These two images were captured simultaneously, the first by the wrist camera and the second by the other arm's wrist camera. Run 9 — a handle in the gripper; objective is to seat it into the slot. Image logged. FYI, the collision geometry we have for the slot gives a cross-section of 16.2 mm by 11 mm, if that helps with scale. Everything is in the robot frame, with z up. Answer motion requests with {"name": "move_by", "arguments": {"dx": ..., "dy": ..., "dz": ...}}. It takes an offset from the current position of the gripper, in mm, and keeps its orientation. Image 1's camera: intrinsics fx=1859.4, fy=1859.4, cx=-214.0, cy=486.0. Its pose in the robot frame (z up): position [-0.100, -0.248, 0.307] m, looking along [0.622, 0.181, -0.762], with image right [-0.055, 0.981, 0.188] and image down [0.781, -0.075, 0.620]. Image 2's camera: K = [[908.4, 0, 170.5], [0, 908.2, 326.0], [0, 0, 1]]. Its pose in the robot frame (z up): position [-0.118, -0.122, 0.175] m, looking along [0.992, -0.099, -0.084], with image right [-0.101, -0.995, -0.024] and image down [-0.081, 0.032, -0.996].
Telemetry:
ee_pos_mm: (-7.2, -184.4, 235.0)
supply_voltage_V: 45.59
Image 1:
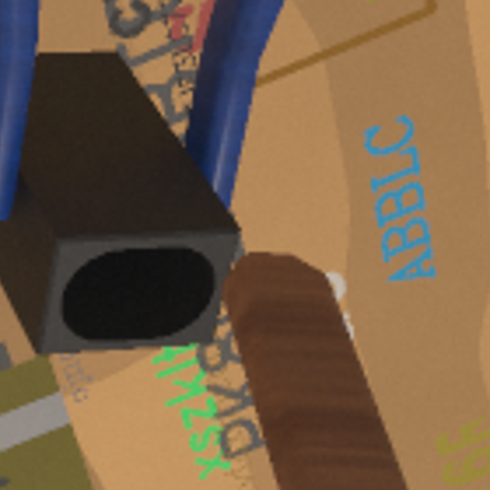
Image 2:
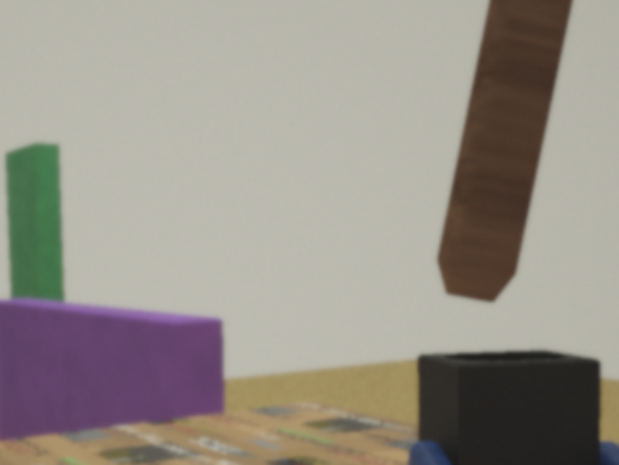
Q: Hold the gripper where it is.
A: {"name": "move_by", "arguments": {"dx": 0.0, "dy": 0.0, "dz": 0.0}}
